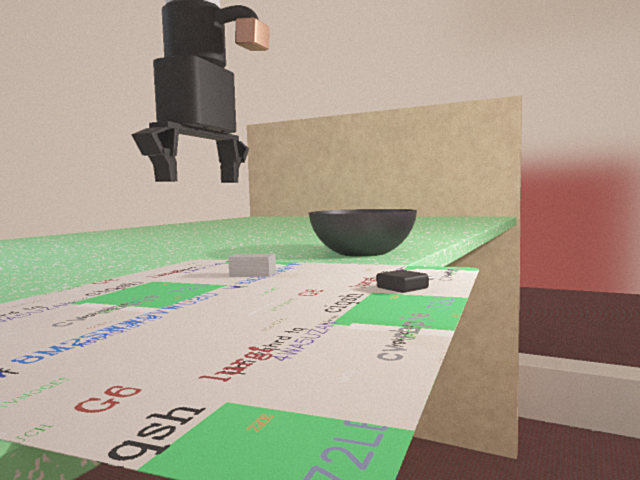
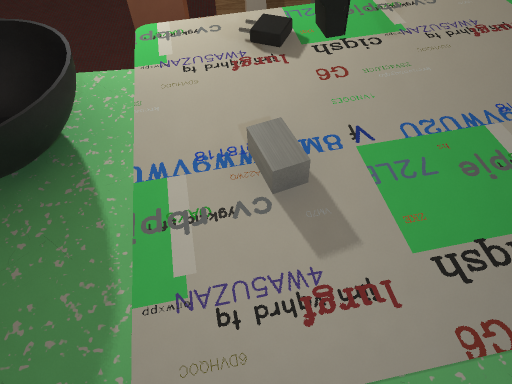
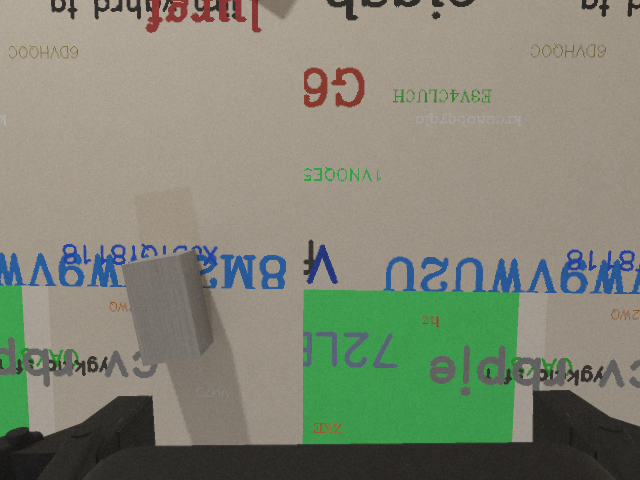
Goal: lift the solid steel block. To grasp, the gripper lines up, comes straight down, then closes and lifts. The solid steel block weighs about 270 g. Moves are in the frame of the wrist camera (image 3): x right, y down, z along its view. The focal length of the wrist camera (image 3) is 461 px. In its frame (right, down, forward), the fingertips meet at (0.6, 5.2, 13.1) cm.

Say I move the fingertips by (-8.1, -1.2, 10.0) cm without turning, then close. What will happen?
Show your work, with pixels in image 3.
Open fingertips: (65, 321) and (276, 317)
Their height above the table: 1.3 cm
Way in: clear.
The fingers overlap it by 1.1 cm from their tips.
Width at the pads: 3.0 cm
Once gripped, the pads press on it head-on.
Weight: about 270 g
Center of mass: (170, 305), 0.7 cm horizontally from the middle of where it's gripped
The pads can hold that.
Answer: It's held firmly, and lifts cleanly.

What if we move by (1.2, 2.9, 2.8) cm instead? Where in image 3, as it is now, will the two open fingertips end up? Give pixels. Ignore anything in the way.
(218, 474) and (529, 472)

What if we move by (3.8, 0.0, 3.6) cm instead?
(294, 385) and (592, 381)
